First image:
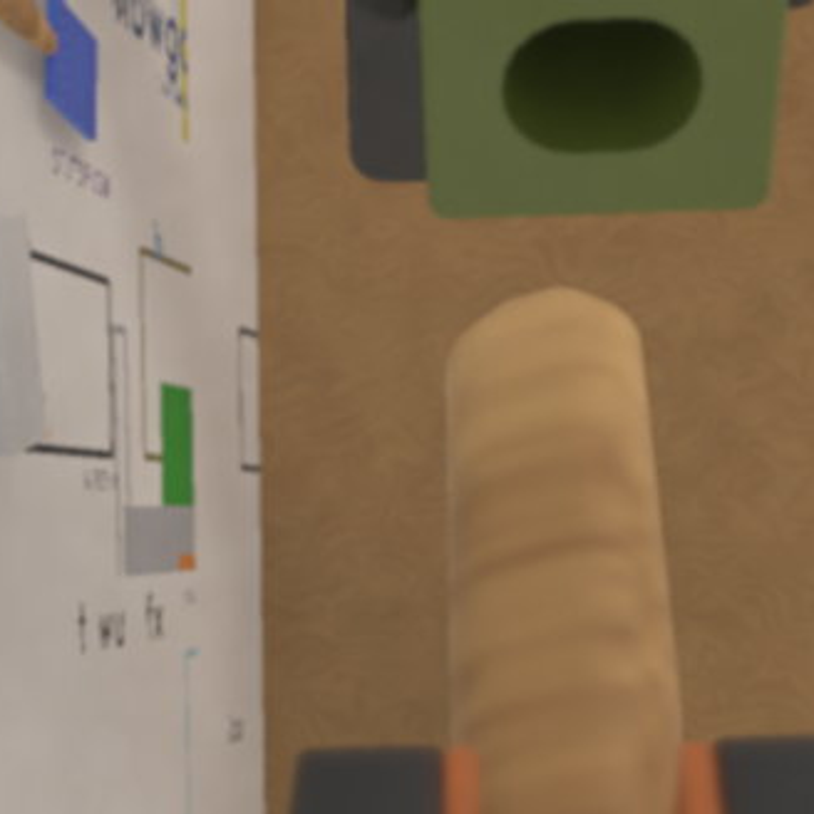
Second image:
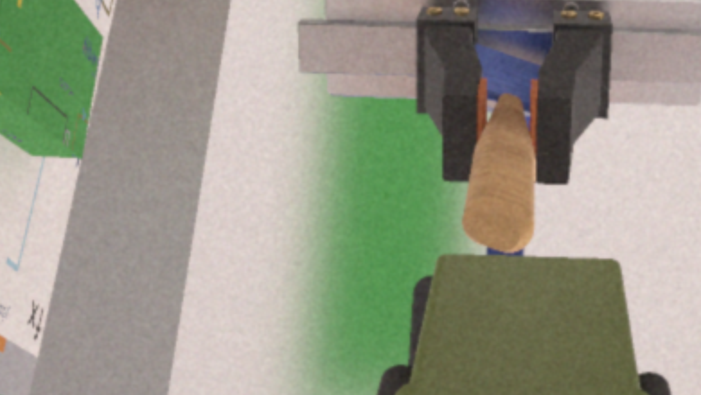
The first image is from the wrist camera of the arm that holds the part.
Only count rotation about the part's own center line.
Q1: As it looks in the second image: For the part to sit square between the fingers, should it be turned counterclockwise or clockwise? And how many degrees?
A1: Counterclockwise, 18 degrees

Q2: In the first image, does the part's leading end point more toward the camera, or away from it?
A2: Away
